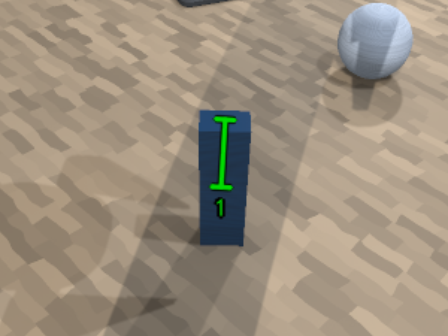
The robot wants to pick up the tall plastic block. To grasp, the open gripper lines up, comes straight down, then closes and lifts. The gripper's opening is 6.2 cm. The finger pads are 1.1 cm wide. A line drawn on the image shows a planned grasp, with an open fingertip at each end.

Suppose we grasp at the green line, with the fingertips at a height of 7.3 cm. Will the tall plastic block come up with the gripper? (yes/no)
yes
